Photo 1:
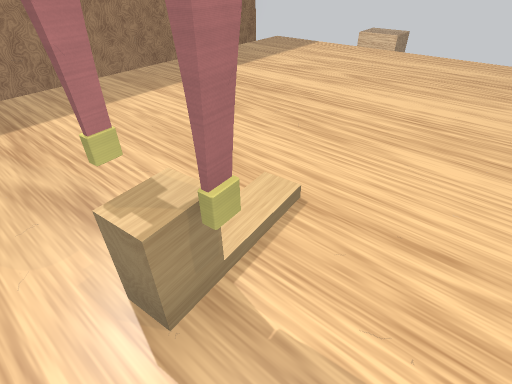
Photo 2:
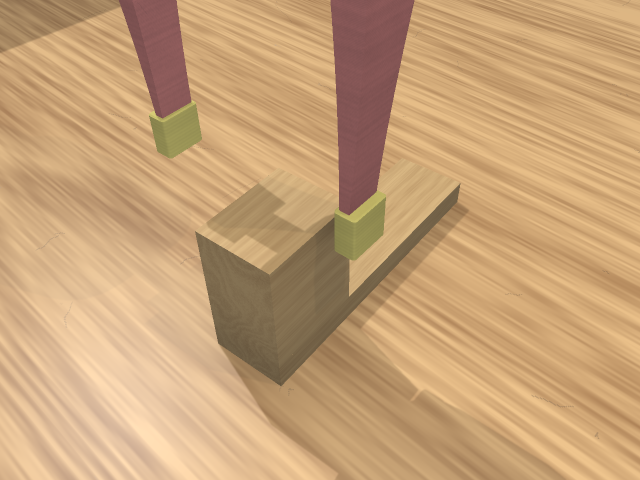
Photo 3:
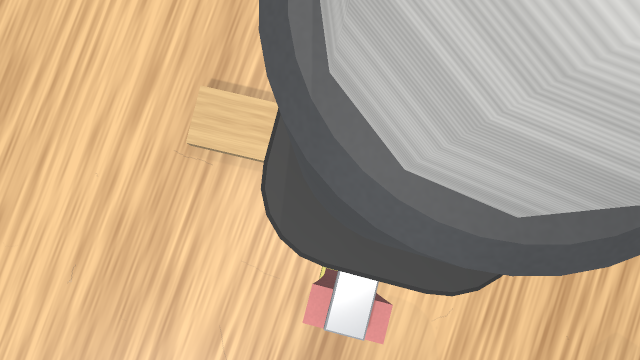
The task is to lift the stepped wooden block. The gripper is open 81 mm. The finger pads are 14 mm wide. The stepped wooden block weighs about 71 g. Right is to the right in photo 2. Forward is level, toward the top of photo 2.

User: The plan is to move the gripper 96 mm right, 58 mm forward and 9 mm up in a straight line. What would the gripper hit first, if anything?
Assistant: Nothing
